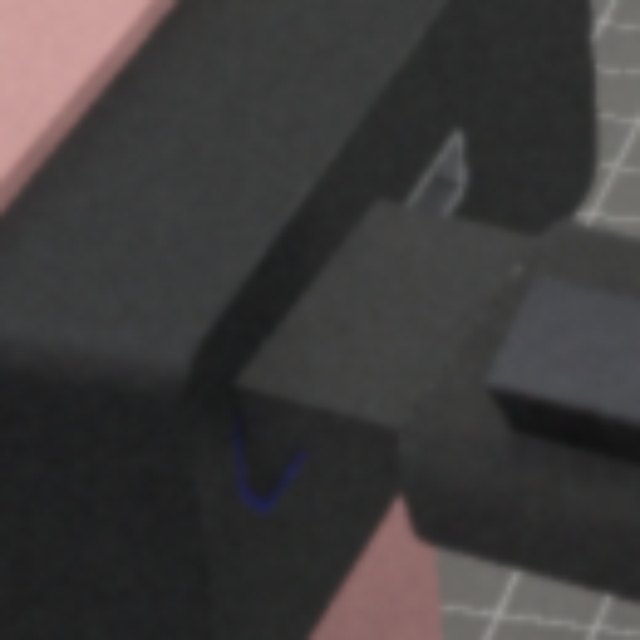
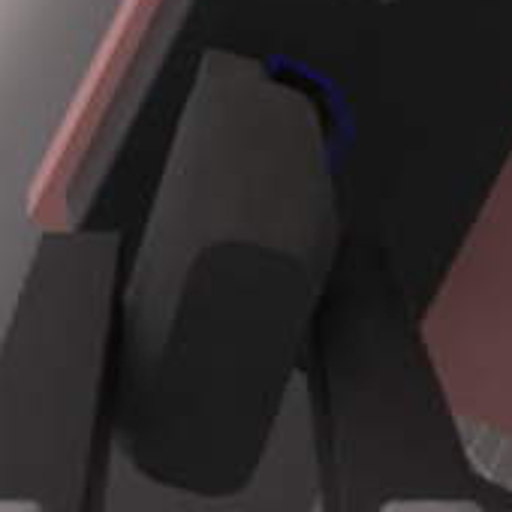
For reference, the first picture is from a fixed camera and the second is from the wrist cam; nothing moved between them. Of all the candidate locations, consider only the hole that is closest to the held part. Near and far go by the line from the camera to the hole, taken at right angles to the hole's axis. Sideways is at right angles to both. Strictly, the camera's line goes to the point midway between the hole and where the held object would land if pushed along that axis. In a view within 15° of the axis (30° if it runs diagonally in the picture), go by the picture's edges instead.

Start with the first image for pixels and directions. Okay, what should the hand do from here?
Tilt the held part's tail end 4 degrees up in the image and 9 degrees away from the camera, pivoting on its leading end. Turn it 10 degrees clockwise, as seen from its tail end. Shift the held part 5.3 mm down in the image and 4.4 mm away from the camera. Then guide it straight in.
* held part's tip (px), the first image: (317, 332)
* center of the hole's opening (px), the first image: (299, 396)
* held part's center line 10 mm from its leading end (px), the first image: (425, 360)
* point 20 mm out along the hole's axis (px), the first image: (533, 437)
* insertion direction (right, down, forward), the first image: [-0.97, -0.16, 0.18]
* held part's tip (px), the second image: (220, 151)
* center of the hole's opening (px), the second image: (273, 172)
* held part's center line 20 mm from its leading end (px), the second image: (221, 230)
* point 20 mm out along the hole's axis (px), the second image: (304, 224)
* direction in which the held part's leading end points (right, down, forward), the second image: [0.00, -0.26, 0.97]
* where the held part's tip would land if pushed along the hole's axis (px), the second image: (217, 146)
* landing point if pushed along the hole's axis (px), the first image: (292, 328)
